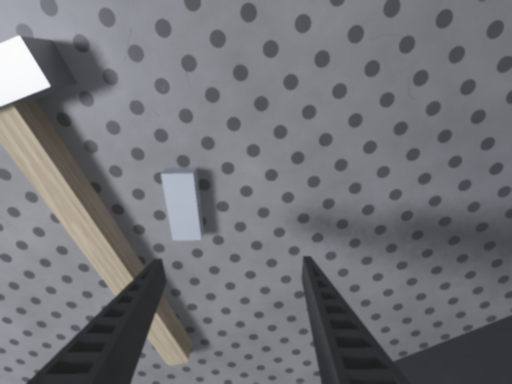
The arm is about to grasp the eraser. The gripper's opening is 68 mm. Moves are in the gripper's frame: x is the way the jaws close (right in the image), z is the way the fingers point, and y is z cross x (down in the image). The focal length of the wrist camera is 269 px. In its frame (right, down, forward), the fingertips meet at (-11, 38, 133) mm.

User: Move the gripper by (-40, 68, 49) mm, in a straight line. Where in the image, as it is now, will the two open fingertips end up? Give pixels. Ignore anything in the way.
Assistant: (146, 295) and (234, 293)

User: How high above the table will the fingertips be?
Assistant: 25 mm

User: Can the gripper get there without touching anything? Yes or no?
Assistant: Yes

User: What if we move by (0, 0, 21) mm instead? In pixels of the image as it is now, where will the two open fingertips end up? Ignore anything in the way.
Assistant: (176, 244) and (296, 241)

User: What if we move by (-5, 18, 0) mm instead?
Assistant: (160, 297) and (289, 295)
